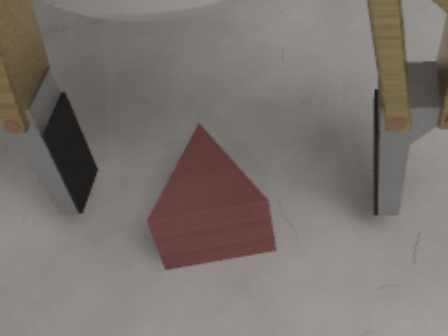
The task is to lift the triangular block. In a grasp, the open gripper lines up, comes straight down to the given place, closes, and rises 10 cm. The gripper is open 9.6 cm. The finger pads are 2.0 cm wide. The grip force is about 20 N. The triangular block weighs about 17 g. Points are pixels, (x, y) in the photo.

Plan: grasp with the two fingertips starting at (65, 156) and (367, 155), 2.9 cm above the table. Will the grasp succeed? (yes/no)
no
